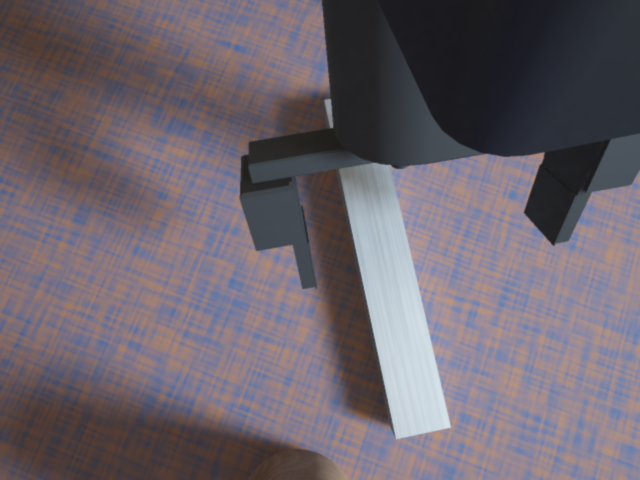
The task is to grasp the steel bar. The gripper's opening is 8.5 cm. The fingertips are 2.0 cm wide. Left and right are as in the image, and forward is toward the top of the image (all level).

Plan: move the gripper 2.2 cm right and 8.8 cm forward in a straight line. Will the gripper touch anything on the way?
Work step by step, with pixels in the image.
Path of the gripper's tip: (426, 248) to (472, 30)
Height above the table: 5.0 cm to 5.0 cm
Nothing is in the way.
Answer: No
